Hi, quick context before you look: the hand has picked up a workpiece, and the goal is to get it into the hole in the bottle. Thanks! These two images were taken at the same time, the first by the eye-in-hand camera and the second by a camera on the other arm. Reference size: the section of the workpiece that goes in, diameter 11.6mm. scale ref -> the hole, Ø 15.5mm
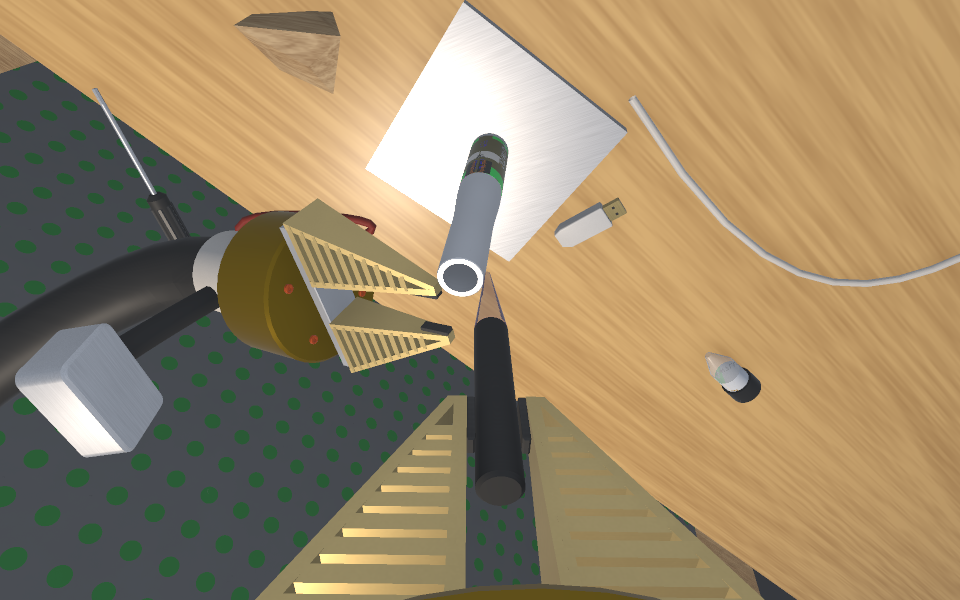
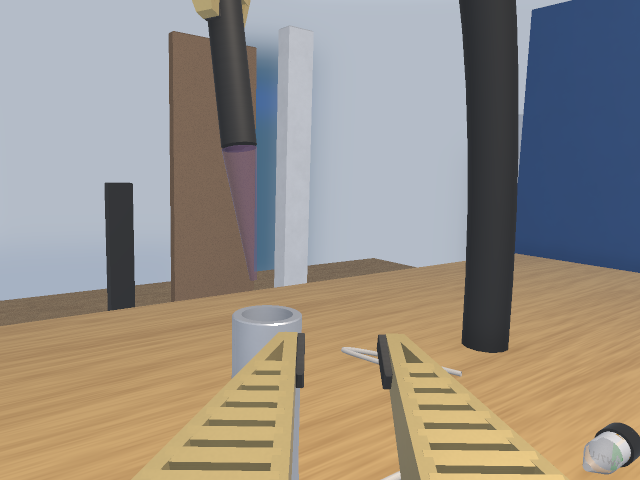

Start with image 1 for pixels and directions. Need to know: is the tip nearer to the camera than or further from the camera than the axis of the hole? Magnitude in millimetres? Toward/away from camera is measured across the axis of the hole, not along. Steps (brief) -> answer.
Image 1: tip at (487, 274), hole at (460, 278)
Image 2: tip at (253, 280), hole at (267, 313)
Let g be the gap along the axis, d the offset away from image 1's camera, and s the offset to the right in image 1
s ≈ 11.1 mm
In image 1 it looks -4.2 mm out along the axis: 0.6 g + 0.8 d - 0.03 s = -4.2
In image 2 it looks 11.0 mm out along the axis: 0.96 g - 0.12 d + 0.25 s = 11.0
Solving: g = 7.3 mm, d = -10.3 mm
=> 10.3 mm nearer
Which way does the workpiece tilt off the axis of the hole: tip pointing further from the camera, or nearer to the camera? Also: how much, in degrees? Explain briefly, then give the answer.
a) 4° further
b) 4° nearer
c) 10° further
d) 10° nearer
If it were straight, the workpiece would be seen about 36° from end-on
It's seen about 26° from end-on
Its rear end leans 36 - 26 = 10° nearer to the camera, so its tip points further from the camera
=> c
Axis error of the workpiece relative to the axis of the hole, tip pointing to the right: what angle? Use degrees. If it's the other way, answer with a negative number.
-5
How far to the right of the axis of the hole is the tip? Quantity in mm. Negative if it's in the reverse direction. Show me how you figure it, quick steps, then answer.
Tip at (487, 274), hole at (460, 278)
Gap along the axis ≈ 7.3 mm
Pushed straight in, it lands at (489, 264)
Its miss has a component of 25.5 px to the right
Scale that way ≈ 2.3 px/mm
Offset = 25.5 / 2.3 = 11.1 mm
=> +11.1
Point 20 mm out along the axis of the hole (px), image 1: (453, 306)
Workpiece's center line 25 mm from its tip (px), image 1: (489, 303)
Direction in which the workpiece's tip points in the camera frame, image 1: [0.00, -0.49, 0.87]
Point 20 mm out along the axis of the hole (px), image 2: (268, 248)
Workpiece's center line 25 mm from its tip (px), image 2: (245, 204)
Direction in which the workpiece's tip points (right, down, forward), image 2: [0.11, 0.99, -0.01]
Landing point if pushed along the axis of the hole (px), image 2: (253, 301)
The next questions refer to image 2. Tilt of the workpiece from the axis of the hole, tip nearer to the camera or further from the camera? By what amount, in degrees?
9° nearer
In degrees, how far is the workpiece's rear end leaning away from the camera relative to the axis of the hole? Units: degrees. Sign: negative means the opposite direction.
+9
